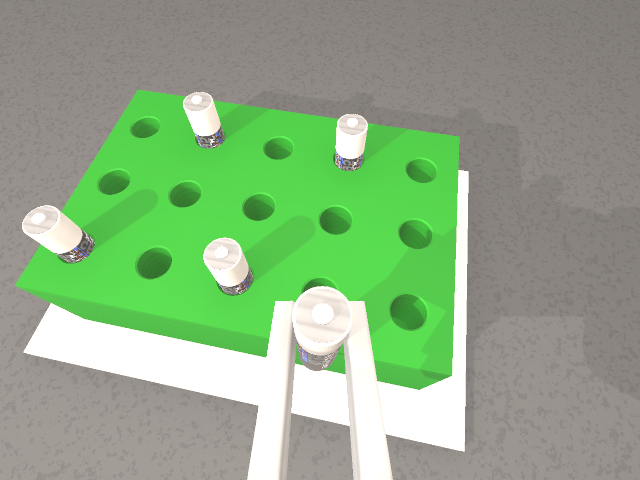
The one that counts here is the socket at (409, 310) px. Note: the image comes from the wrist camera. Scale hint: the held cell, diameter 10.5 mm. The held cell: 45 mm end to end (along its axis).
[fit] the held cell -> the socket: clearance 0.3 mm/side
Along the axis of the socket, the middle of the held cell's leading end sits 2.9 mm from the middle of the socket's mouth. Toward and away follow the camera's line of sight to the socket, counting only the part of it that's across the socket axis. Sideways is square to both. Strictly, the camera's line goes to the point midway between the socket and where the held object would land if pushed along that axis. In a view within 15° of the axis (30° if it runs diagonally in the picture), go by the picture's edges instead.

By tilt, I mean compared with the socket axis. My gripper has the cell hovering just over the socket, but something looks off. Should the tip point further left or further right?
Further right.
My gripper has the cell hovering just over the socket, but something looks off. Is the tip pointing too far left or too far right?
Too far left.
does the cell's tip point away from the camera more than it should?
yes
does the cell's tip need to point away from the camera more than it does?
no
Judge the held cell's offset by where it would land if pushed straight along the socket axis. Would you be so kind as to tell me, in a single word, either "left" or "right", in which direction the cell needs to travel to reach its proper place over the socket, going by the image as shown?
right
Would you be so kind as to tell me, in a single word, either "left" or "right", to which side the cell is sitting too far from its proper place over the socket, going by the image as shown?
left
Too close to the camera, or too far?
Too close.
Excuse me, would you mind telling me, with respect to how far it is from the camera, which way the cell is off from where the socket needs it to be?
Too near the camera
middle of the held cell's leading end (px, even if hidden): (317, 351)
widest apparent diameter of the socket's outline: 38 px
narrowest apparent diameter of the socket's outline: 34 px
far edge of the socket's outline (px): (415, 295)
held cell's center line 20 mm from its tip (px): (319, 339)
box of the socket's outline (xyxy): [390, 293, 427, 329]
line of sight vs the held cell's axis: 8°
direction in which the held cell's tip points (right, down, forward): [-0.03, 0.42, 0.91]
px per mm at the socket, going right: 3.4
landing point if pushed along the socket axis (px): (317, 353)
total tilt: 3°
